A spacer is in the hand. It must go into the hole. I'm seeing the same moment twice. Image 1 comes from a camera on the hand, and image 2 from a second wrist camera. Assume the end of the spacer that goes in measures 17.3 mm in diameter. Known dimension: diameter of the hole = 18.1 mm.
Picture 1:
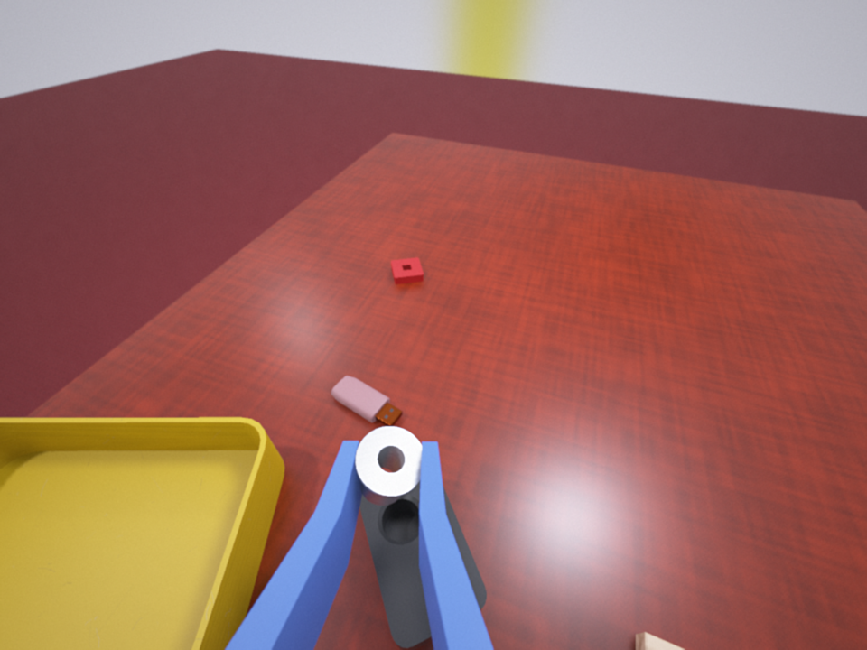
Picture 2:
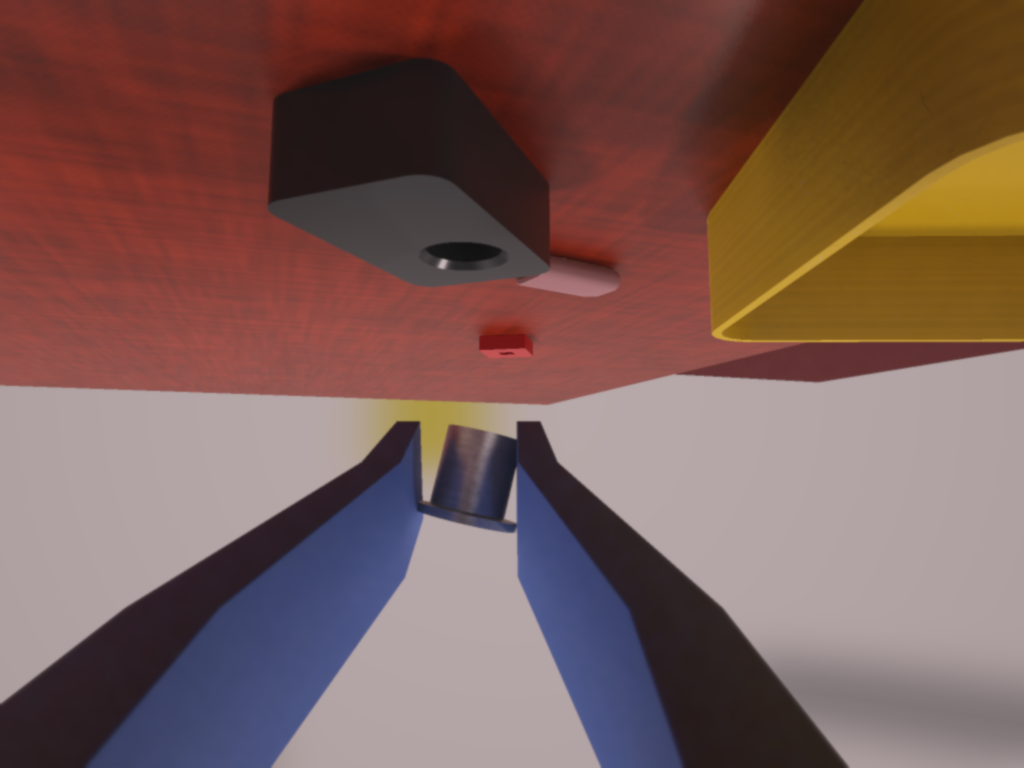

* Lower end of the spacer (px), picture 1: [382, 480]
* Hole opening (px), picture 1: [401, 518]
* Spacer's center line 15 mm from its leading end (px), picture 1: [388, 465]
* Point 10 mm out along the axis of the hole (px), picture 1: [400, 510]
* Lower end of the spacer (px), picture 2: [485, 433]
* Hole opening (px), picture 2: [463, 257]
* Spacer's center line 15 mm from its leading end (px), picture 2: [470, 497]
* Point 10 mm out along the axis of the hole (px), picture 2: [463, 298]
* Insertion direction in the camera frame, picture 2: [0.00, -0.99, 0.13]
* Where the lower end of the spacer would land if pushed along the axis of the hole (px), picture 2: [486, 257]
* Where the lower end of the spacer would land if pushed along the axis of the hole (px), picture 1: [389, 517]
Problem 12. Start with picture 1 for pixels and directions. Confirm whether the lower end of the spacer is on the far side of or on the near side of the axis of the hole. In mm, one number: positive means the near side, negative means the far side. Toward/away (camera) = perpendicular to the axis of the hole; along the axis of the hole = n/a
-1.6
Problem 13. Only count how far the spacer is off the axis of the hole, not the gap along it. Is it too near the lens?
No
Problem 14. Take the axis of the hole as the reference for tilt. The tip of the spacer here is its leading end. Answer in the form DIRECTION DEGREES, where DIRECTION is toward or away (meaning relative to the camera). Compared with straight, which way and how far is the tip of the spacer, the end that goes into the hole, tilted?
away 4.2
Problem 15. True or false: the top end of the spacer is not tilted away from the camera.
True
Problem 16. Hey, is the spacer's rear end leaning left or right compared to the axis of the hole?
Right
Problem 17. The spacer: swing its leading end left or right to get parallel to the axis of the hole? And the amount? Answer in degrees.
12.4 degrees right
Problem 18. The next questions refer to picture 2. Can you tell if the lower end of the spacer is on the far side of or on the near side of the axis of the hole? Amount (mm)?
0.1 mm to the far side
